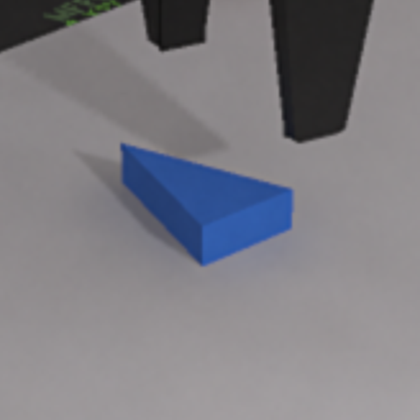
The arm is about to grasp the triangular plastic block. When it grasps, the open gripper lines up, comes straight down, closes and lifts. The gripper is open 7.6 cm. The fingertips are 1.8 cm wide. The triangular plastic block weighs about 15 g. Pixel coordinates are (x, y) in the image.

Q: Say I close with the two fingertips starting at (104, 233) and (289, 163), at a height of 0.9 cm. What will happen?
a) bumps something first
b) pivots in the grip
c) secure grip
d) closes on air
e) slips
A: c
